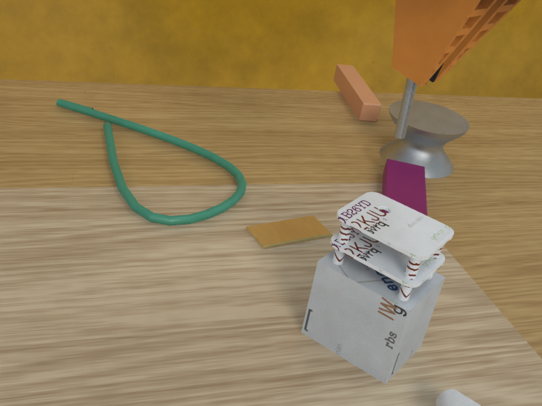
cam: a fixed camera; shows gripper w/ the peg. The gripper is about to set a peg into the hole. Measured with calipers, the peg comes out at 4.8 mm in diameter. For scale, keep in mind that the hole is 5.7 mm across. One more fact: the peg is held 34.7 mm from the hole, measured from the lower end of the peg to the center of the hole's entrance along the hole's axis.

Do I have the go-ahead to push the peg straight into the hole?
No. Swing the peg's top 2° to the right, pivoting on its lower end. Move the peg 2.3 mm to the right and 5.5 mm nearer to the camera. Then slide it straight in.
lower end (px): [399, 136]
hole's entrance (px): [384, 209]
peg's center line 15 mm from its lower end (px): [406, 105]
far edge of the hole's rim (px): [385, 206]
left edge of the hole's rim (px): [378, 208]
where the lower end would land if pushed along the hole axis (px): [381, 203]
